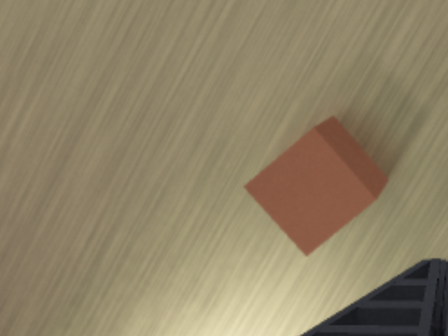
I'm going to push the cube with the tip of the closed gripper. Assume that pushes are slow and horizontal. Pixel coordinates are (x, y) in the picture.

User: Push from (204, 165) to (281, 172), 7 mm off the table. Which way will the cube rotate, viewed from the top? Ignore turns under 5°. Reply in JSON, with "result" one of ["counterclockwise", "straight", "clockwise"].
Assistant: {"result": "straight"}
